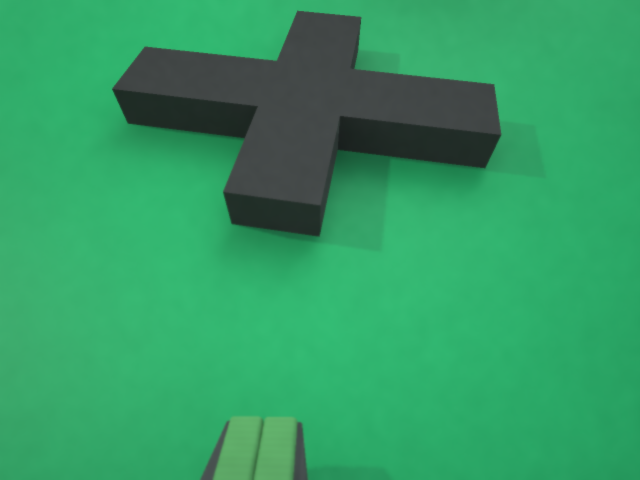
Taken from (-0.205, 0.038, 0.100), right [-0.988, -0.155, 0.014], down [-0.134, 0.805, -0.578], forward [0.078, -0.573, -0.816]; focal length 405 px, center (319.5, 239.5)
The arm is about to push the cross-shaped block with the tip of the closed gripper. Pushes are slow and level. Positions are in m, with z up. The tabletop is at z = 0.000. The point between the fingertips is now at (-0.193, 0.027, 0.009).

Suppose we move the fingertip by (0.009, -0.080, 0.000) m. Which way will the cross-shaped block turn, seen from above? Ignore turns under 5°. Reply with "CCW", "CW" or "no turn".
no turn
